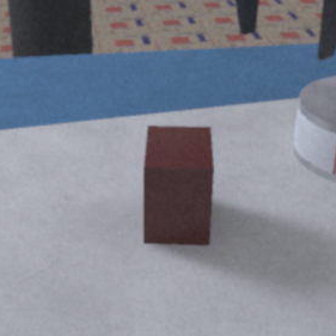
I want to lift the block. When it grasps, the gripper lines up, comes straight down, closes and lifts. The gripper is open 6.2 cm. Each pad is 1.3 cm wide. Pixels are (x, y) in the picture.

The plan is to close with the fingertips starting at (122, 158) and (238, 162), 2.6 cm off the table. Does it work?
Yes.
